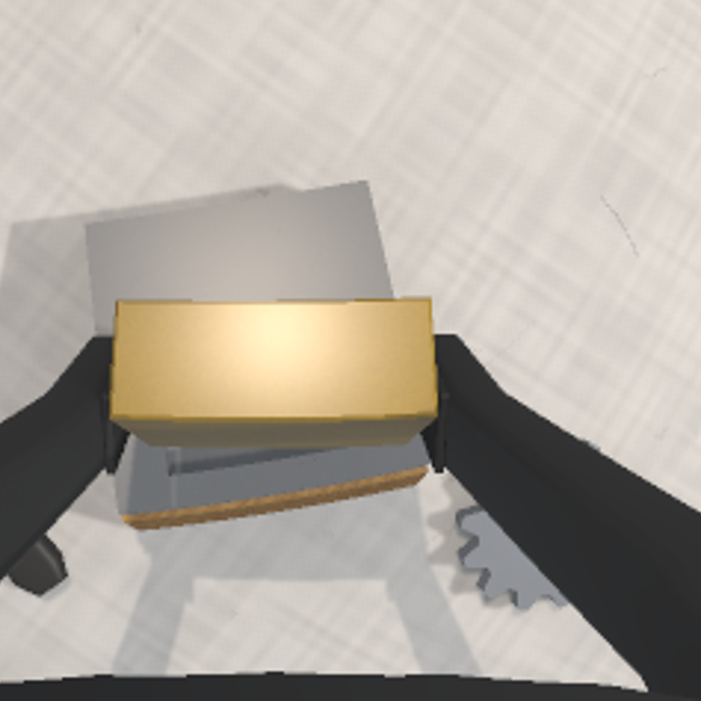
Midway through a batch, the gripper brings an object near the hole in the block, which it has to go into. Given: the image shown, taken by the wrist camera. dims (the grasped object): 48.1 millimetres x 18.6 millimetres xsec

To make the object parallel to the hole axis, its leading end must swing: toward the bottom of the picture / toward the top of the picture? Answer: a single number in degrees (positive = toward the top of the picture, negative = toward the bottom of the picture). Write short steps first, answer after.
Leading end at [277, 401]
30 mm back along its center line: [274, 374]
If it were straight, that would be at [278, 379]
The difference has a component of 5.6 px toward the top of the picture
At about 6.04 px/mm, that's 5.6 / 6.04 = 0.9 mm
Its back end leans asin(0.9 / 30) = 2° that way, so its leading end points toward the bottom of the picture
So: 2
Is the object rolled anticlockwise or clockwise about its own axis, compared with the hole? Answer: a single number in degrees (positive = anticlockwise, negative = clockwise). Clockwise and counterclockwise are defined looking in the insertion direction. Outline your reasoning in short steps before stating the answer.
Across its leading end, its midline runs from [156, 400] to [399, 398]
Matched to the hole, that would run from [156, 419] to [397, 378]
So it's rolled about 10° clockwise
So: -10
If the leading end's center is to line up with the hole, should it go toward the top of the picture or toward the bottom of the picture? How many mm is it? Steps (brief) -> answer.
Leading end at [277, 401], hole at [275, 408]
Gap along the axis ≈ 36.3 mm
Pushed straight in, it lands at [277, 419]
Its miss has a component of 10.7 px toward the bottom of the picture
Scale that way ≈ 4.18 px/mm
Offset = 10.7 / 4.18 = 2.6 mm
So: 2.6 mm up
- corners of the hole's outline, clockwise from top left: [154, 376], [378, 339], [398, 436], [168, 475]
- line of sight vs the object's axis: 9°
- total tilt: 2°
